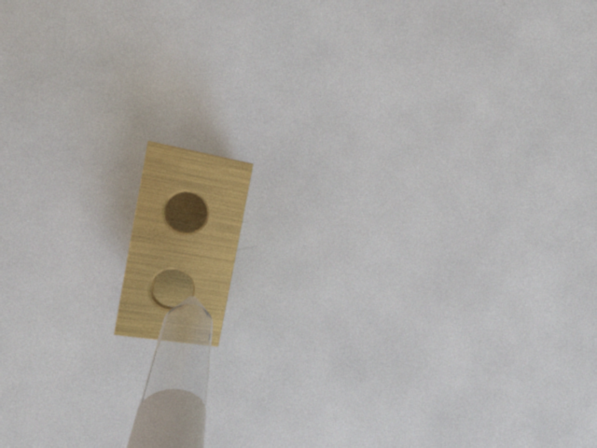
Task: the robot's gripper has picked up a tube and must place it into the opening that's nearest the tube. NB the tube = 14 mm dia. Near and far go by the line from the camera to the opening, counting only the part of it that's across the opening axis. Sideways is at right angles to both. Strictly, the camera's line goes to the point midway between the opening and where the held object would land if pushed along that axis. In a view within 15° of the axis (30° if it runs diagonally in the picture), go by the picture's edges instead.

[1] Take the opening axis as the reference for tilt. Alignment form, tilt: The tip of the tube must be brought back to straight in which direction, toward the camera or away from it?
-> The tip must be brought back 14° away from the camera.

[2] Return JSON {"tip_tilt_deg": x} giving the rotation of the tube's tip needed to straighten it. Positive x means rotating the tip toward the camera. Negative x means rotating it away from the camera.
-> {"tip_tilt_deg": -14}

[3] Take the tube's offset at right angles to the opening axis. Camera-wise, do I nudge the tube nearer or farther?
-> farther

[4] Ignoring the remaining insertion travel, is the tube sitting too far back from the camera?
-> No.

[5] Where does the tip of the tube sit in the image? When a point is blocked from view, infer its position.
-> (192, 300)

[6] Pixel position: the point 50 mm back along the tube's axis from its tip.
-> (167, 442)

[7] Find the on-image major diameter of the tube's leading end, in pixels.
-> 11 px

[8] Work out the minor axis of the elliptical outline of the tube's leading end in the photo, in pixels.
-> 9 px

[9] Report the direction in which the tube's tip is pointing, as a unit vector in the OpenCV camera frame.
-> [-0.17, -0.35, 0.92]

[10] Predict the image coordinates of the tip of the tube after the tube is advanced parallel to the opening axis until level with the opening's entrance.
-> (197, 287)
